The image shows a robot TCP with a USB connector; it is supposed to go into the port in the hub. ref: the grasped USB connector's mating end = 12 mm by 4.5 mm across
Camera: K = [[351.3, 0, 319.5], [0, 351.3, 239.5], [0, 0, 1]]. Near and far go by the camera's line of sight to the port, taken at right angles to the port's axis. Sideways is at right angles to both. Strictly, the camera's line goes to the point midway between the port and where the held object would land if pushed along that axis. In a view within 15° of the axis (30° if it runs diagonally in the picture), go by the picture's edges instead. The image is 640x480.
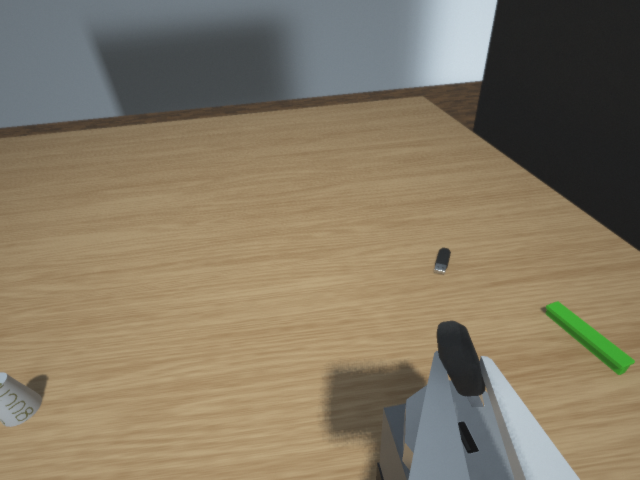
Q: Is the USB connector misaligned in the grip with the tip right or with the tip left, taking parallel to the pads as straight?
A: right

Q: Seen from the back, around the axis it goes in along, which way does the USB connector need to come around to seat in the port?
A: Counterclockwise

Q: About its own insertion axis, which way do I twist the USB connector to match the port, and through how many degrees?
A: Counterclockwise, through 20 degrees.

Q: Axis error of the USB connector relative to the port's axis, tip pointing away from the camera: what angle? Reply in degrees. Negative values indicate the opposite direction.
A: 17

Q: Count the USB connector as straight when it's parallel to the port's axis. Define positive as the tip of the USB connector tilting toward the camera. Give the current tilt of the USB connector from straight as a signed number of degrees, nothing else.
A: -17

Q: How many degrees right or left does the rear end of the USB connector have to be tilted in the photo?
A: 16° right.

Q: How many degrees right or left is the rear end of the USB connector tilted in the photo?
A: 16° left.

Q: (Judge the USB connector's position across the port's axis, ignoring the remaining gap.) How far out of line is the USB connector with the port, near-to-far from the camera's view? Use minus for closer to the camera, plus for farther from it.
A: +5.1 mm

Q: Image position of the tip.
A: [475, 391]

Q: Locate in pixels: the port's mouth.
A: [465, 437]

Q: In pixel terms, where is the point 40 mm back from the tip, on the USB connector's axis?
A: [451, 338]

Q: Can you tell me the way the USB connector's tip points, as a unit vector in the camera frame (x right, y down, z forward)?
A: [0.45, 0.68, 0.58]

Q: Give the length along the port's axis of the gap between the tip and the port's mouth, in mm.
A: 25.2 mm

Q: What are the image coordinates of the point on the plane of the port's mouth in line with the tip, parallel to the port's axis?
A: [464, 424]

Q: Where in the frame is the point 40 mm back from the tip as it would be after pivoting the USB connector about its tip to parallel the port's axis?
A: [498, 322]
